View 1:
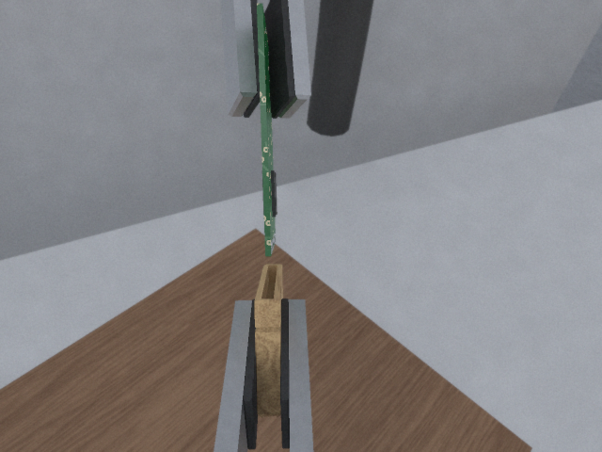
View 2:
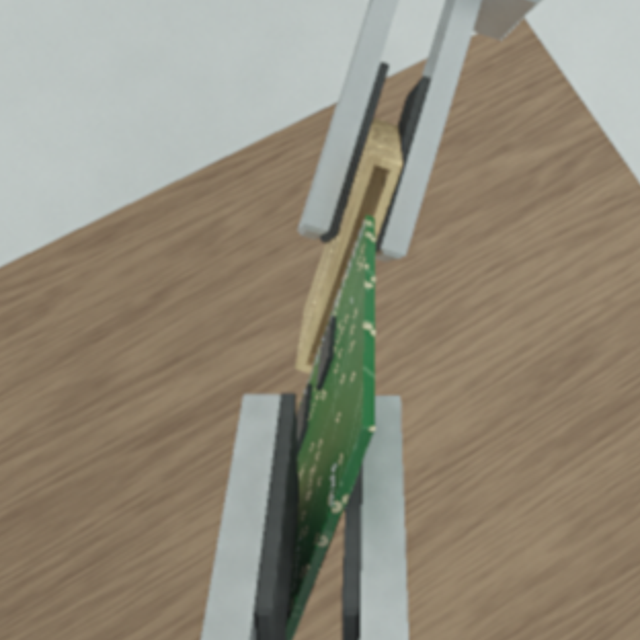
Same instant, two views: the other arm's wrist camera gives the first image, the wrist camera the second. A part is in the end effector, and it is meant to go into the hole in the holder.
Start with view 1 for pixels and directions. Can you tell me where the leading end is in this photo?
(271, 247)
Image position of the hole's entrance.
(270, 279)
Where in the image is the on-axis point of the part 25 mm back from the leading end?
(268, 168)
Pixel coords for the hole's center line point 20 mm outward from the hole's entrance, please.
(269, 214)
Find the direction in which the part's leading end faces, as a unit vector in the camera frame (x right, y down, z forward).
[0.03, 1.00, 0.07]
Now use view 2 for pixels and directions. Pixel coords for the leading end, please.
(335, 315)
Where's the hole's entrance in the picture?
(346, 270)
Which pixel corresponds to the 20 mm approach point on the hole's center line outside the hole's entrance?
(344, 312)
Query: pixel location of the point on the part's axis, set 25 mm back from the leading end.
(329, 386)
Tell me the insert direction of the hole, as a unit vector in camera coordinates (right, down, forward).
[-0.02, -0.33, 0.95]
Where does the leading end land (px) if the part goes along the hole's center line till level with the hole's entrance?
(336, 296)
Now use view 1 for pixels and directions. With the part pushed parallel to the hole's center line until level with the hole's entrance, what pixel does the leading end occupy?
(271, 275)
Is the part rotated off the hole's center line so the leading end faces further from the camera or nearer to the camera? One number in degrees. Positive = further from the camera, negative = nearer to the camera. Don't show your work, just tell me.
-3
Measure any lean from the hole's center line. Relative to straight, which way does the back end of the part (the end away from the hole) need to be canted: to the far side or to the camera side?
Camera side
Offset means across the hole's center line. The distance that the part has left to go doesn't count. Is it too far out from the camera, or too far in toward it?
Too far out from the camera, 5.7 mm.
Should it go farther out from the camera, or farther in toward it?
Farther in toward the camera, 5.7 mm.
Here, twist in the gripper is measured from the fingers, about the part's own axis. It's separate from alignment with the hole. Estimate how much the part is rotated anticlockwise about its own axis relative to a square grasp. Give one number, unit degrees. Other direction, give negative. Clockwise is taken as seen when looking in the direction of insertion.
-18
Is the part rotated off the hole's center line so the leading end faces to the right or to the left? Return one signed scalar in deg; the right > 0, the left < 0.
+1
